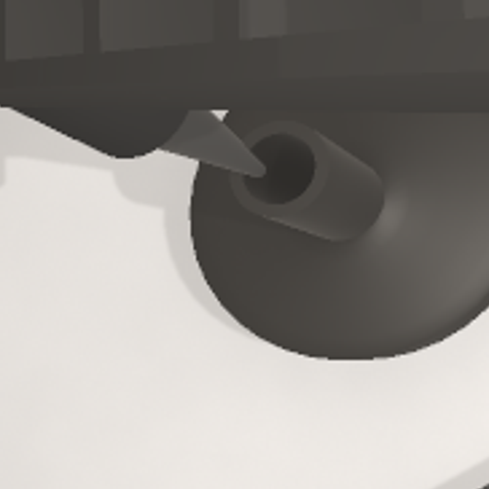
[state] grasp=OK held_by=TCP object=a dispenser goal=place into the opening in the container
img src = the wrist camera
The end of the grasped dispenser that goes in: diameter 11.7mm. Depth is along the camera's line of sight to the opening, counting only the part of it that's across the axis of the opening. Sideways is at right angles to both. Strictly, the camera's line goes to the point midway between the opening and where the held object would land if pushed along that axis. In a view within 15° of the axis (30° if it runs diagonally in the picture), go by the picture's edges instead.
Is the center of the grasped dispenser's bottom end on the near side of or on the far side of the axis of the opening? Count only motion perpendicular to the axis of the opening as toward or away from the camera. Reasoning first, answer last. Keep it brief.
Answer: Tip at [259, 170], opening at [278, 169]
Gap along the axis ≈ 1.1 mm
Pushed straight in, it lands at [261, 171]
Its miss has a component of 13.4 px to the far side
Scale that way ≈ 5.71 px/mm
Offset = 13.4 / 5.71 = 2.3 mm
Final answer: far side
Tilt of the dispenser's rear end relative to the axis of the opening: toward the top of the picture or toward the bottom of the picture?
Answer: up
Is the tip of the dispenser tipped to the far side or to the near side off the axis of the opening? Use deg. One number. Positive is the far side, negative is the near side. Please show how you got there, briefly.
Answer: If it were straight, the dispenser would be seen about 18° from end-on
It's seen about 25° from end-on
Its rear end leans 25 - 18 = 7° to the far side, so its tip points to the near side
Final answer: -7
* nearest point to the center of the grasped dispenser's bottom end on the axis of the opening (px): [276, 168]
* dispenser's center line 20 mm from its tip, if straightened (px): [223, 154]
